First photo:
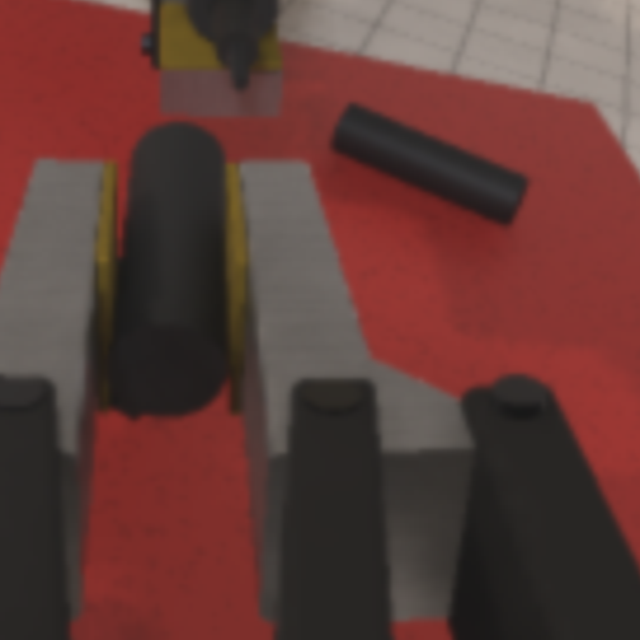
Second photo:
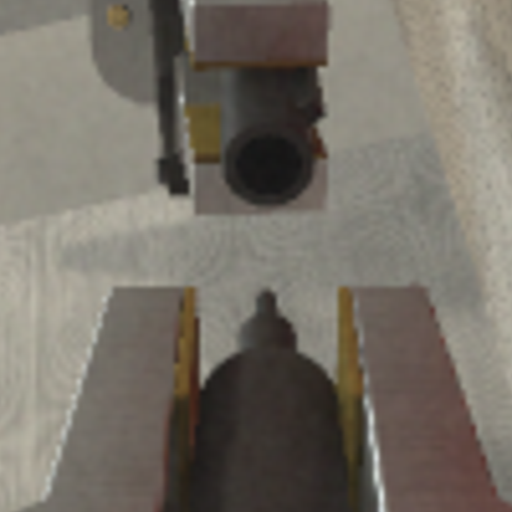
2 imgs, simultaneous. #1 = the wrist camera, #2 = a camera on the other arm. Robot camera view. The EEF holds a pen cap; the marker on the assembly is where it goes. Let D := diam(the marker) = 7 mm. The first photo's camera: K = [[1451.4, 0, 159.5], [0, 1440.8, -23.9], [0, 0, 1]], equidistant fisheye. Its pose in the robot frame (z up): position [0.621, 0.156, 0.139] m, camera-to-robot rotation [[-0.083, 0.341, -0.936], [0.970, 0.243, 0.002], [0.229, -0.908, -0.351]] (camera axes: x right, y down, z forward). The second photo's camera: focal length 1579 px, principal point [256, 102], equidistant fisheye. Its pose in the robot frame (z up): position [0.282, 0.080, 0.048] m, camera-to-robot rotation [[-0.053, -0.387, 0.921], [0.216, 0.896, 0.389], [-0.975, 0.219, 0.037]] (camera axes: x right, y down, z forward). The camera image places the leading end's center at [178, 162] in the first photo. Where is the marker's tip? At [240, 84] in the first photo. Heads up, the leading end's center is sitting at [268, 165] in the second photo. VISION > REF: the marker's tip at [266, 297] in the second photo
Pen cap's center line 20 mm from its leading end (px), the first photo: [173, 248]
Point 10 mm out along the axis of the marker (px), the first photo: [244, 119]
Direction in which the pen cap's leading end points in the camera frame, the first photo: [0.04, -0.37, 0.93]
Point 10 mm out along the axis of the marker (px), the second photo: [266, 261]
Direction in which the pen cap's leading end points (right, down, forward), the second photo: [0.02, 0.35, -0.94]
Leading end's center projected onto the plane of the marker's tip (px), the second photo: [270, 229]
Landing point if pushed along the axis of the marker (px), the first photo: [177, 86]
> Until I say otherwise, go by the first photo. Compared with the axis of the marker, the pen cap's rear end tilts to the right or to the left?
Left
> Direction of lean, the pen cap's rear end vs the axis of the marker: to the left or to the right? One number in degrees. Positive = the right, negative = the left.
-1.8
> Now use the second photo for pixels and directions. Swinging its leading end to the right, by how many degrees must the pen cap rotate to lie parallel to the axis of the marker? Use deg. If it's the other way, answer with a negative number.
-1.4
